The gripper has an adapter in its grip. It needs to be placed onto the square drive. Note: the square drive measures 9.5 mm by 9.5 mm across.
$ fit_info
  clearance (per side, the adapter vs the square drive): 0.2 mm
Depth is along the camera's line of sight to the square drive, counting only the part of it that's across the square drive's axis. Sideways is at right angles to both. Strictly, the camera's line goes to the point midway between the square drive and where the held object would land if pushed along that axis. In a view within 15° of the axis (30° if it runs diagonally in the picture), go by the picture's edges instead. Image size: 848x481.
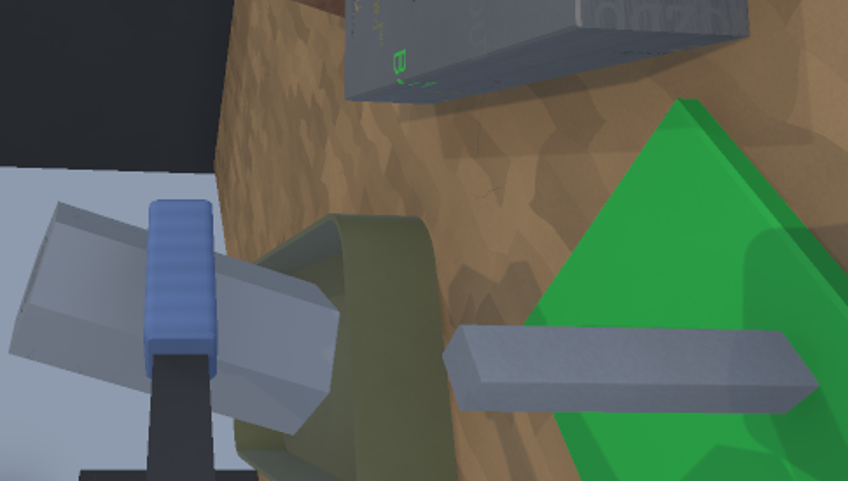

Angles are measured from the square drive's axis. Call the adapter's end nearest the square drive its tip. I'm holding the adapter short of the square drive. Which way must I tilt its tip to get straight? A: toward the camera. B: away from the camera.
A

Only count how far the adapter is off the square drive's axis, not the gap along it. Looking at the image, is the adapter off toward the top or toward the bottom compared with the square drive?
It's off toward the top of the image.

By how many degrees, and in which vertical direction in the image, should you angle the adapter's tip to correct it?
14.2° up

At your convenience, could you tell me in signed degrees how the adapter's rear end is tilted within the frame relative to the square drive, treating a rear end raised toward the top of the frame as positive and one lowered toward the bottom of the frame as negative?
+14.2°

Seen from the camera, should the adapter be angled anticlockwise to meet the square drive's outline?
No

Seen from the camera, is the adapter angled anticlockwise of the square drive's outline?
Yes
